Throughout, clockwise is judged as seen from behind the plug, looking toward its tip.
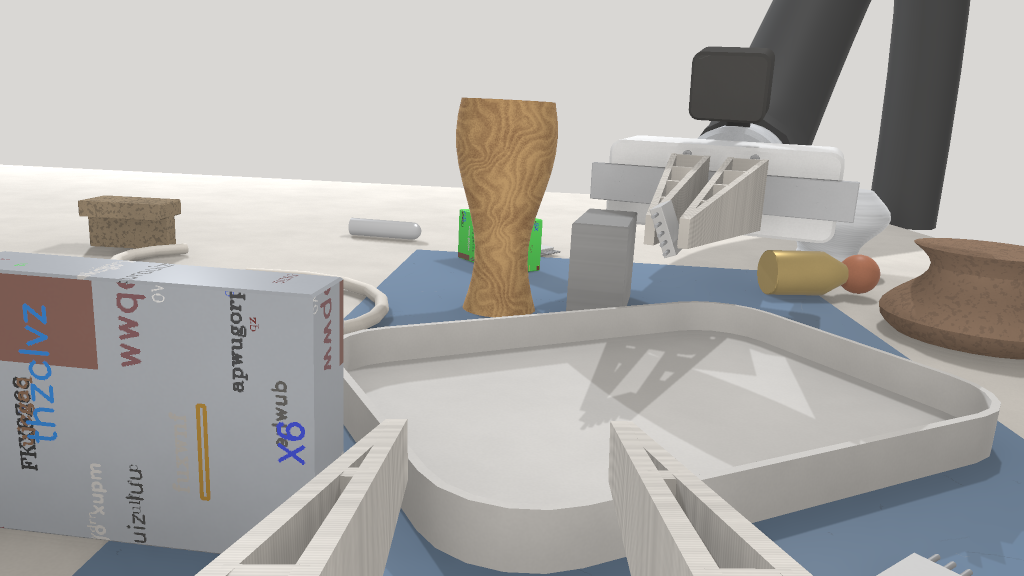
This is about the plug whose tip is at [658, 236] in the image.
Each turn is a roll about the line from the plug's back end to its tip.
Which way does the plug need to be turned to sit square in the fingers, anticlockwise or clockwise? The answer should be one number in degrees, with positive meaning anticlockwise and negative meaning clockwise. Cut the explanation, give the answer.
22
